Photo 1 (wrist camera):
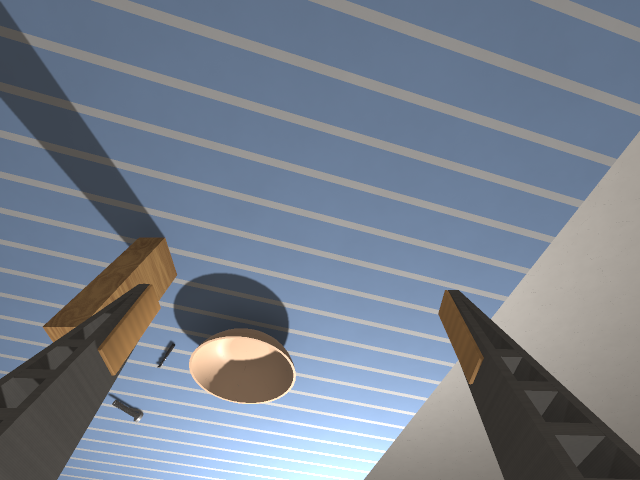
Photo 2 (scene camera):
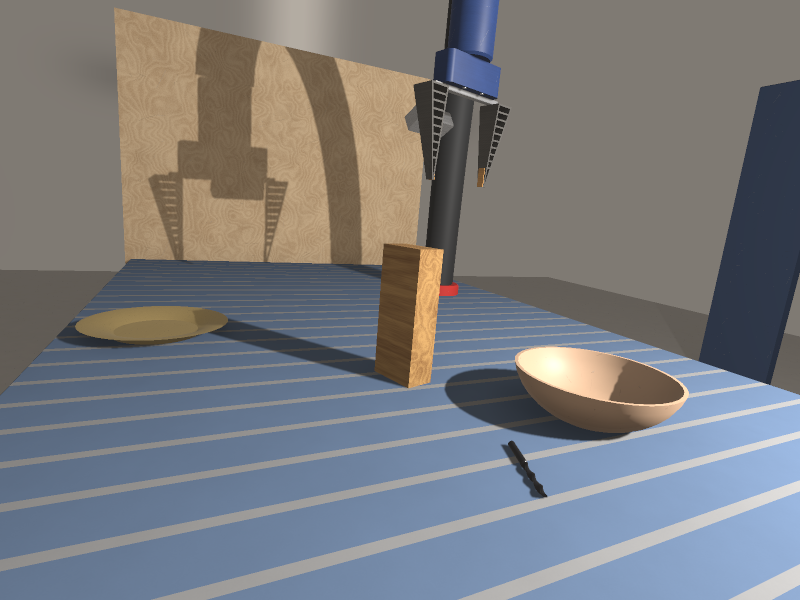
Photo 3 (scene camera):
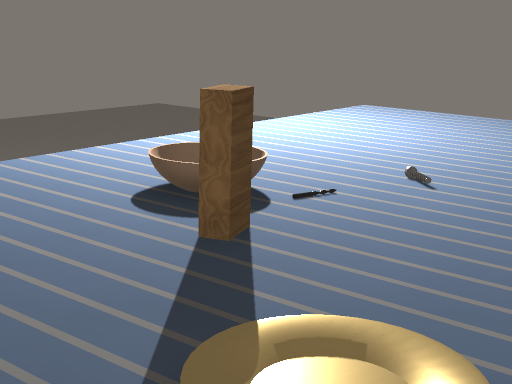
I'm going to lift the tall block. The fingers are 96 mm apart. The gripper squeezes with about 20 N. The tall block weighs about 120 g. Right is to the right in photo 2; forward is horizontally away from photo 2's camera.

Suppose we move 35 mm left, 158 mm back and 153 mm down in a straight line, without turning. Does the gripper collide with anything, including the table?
Yes.
